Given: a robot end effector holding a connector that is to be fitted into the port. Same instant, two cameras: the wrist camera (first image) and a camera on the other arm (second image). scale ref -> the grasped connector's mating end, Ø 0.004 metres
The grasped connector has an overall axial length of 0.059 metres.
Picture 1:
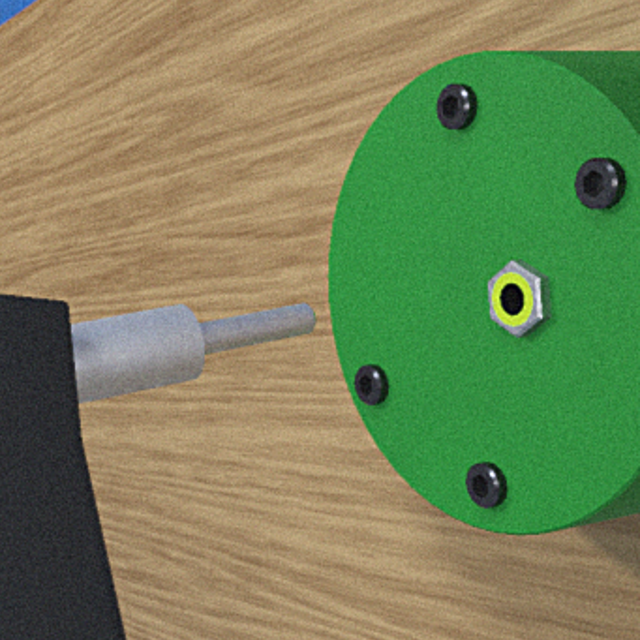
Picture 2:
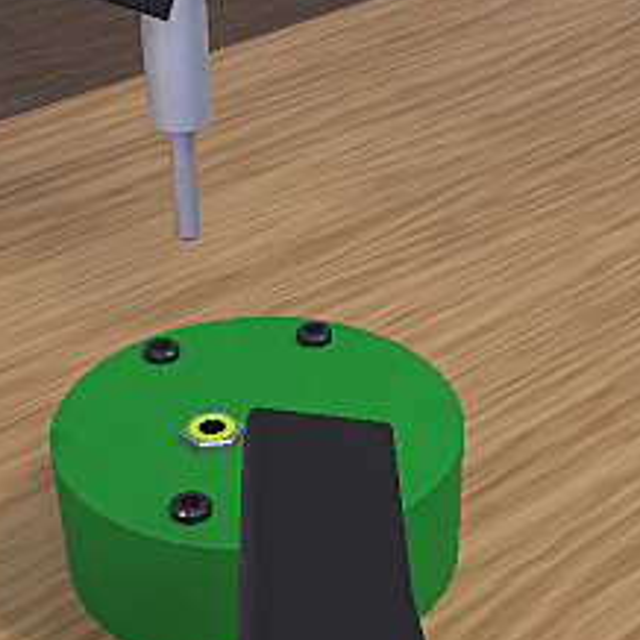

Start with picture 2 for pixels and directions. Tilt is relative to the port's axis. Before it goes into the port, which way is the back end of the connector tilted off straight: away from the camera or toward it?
The back end is tilted 6° away from the camera.

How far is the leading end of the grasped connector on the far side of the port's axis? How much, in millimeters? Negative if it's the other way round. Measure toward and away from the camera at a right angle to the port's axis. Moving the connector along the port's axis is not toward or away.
-2

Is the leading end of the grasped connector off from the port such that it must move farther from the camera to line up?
Yes
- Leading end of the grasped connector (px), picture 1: (310, 317)
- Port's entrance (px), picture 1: (512, 299)
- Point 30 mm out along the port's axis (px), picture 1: (342, 317)
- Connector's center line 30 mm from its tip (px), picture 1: (98, 359)
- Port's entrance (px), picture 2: (212, 427)
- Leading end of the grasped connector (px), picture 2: (188, 237)
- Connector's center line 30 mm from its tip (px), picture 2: (175, 40)
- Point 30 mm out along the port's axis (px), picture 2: (199, 270)
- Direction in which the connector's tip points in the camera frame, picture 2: [0.01, 0.85, 0.52]
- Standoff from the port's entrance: 37 mm
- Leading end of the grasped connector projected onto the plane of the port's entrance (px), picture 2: (204, 433)
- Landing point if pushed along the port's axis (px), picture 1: (523, 294)
